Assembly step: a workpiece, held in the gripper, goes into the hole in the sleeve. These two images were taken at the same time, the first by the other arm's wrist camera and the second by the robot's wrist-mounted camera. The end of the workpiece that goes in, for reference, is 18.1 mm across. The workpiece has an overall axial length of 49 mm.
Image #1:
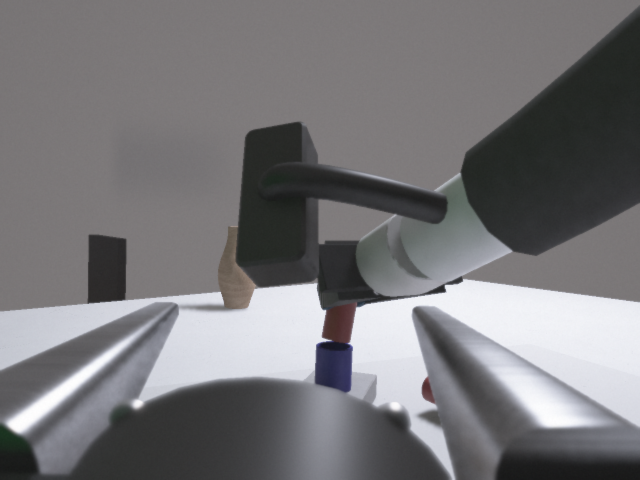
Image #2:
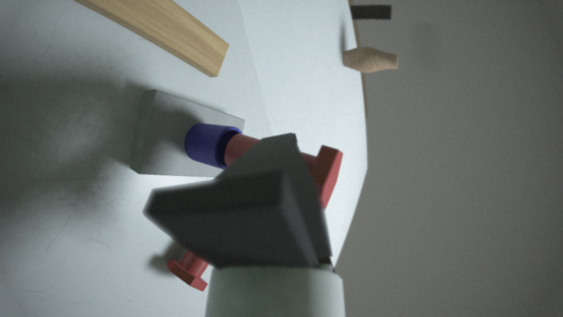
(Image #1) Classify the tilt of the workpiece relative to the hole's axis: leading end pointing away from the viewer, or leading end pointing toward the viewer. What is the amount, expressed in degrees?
Toward, 6 degrees
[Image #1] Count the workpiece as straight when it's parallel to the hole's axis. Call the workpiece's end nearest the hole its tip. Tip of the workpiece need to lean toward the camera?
No
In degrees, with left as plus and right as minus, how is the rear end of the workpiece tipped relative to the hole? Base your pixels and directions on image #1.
-8°
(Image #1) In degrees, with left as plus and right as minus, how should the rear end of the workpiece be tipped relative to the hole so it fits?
+8°
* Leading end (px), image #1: (335, 339)
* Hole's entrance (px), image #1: (334, 345)
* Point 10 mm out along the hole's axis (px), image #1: (335, 329)
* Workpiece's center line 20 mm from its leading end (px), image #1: (341, 307)
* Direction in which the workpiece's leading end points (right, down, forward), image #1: [-0.18, 0.98, -0.04]
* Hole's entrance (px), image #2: (231, 148)
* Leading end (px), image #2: (236, 151)
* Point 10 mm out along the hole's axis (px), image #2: (246, 151)
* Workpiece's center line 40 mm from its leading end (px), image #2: (311, 176)
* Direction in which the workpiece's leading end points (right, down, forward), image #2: [-0.88, -0.28, 0.38]
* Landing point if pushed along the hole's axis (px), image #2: (230, 150)
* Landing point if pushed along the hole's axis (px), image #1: (335, 345)
